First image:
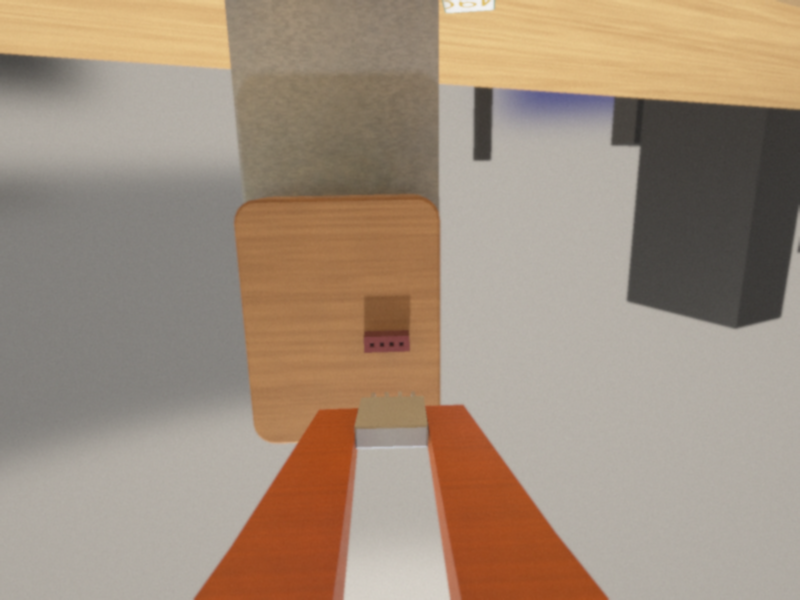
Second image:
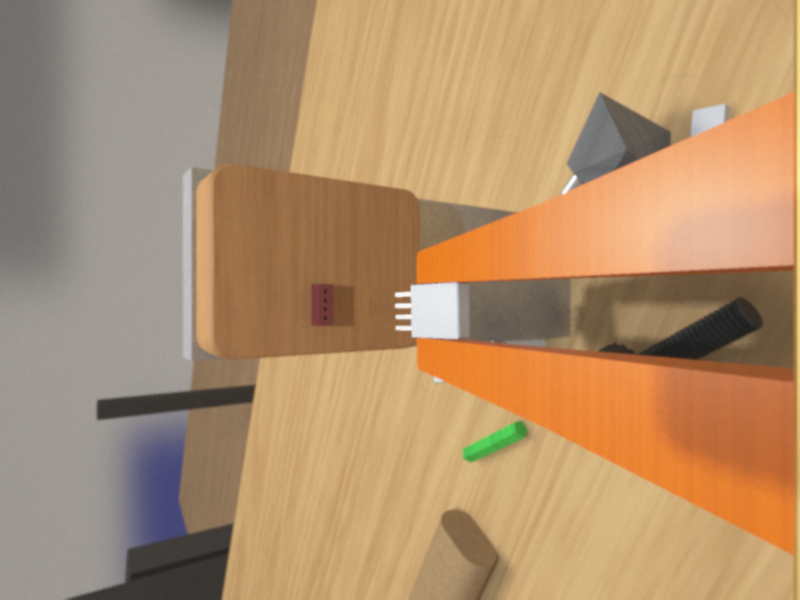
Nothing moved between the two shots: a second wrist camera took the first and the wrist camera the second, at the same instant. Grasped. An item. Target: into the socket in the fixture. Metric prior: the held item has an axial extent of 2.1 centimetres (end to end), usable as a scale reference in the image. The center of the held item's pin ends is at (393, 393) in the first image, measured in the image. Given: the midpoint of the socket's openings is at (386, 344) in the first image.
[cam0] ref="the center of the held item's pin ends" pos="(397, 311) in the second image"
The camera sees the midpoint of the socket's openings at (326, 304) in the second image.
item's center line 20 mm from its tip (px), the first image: (391, 434)
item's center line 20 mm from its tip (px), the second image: (460, 310)
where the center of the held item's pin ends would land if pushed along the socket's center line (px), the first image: (391, 338)
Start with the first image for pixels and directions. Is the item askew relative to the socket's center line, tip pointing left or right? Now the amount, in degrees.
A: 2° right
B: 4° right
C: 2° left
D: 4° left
A
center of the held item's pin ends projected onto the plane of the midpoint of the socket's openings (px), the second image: (331, 309)
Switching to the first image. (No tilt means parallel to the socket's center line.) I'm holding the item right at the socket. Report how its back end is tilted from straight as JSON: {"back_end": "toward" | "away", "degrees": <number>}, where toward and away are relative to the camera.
{"back_end": "toward", "degrees": 6}
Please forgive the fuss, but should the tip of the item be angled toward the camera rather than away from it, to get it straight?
Yes
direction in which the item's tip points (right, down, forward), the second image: [-0.65, 0.03, 0.76]
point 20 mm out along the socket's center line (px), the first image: (387, 373)
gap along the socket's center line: 34 mm
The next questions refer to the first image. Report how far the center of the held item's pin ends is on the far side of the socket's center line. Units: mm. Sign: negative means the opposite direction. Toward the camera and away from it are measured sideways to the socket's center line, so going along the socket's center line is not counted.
-2
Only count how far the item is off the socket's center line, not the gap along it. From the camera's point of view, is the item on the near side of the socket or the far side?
The near side.
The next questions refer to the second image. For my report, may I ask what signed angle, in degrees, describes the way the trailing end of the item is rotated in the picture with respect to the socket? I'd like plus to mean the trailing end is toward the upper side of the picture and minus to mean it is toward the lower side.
+2°
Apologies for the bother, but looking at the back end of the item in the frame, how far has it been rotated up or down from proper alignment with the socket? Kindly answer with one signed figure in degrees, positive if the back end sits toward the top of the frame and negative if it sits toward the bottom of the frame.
+2°
